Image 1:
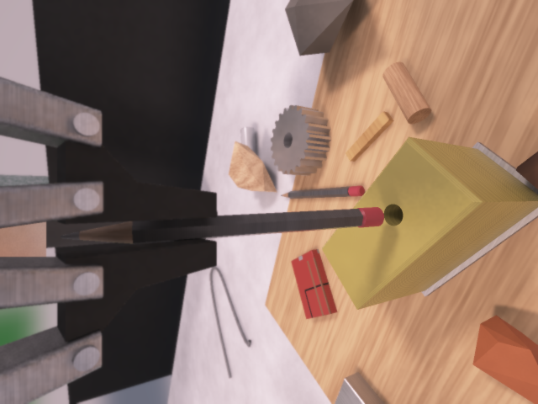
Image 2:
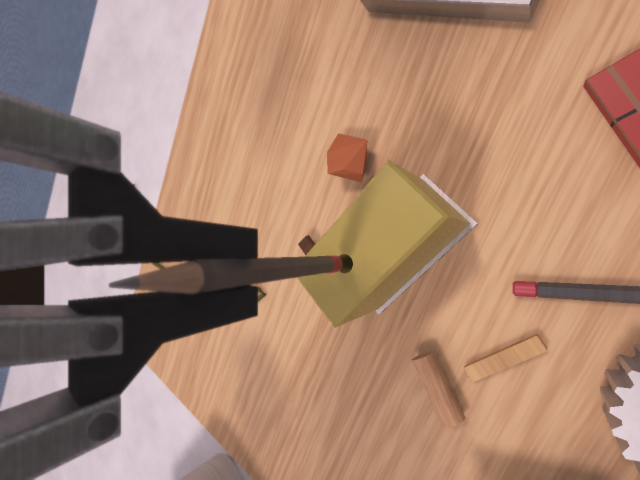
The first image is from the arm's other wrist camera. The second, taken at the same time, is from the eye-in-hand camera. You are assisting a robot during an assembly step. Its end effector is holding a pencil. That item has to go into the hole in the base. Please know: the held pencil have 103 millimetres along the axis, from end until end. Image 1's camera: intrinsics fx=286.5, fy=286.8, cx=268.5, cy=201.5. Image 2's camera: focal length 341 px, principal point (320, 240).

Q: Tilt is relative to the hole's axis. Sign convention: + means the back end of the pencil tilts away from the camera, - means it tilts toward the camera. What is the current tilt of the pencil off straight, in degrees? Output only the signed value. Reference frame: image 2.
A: -10.2
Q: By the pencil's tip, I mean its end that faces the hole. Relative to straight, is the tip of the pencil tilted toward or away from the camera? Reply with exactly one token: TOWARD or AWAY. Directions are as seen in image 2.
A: AWAY
